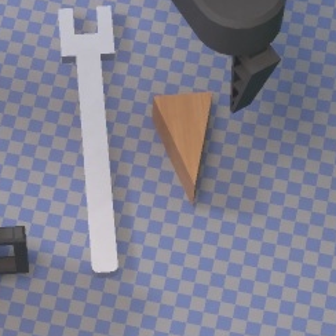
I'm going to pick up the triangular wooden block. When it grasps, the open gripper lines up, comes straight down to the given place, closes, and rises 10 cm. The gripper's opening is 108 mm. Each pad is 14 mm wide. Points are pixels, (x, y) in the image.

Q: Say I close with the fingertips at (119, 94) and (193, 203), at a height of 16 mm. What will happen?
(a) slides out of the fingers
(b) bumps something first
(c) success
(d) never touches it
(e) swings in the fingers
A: c
